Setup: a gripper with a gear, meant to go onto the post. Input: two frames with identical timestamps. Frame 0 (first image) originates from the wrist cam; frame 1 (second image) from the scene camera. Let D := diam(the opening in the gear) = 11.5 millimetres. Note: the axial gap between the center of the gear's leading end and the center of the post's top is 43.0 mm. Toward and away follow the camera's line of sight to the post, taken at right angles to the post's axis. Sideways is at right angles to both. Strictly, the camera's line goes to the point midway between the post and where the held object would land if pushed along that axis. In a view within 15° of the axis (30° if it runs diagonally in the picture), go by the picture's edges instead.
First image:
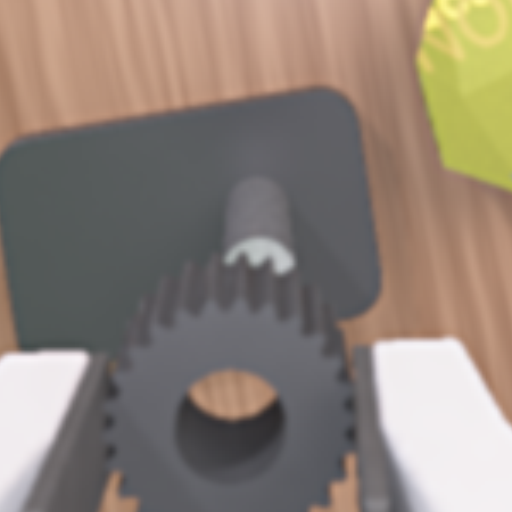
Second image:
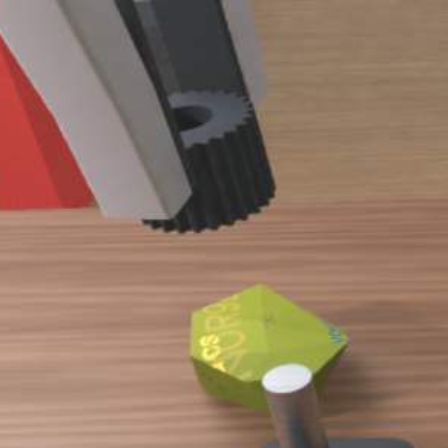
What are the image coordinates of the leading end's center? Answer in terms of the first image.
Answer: [233, 366]
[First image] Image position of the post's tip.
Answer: [258, 274]
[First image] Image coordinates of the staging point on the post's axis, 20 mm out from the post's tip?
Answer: [259, 328]
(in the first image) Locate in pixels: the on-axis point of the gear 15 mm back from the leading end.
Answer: [230, 424]
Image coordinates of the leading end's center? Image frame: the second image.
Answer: [207, 199]
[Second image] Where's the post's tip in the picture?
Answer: [287, 378]
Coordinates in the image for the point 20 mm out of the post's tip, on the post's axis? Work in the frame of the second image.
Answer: [265, 298]
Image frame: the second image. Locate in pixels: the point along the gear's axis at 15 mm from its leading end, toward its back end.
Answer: [182, 122]
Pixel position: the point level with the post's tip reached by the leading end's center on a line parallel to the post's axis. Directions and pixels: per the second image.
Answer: [260, 384]
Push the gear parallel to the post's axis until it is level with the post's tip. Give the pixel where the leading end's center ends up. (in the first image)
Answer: [237, 241]
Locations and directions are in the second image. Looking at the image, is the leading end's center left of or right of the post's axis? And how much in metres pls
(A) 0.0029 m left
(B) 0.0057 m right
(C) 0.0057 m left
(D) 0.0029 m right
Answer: C
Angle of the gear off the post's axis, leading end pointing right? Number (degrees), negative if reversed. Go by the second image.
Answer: +2
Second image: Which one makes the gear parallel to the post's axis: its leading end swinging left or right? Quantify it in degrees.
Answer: Left, 2 degrees
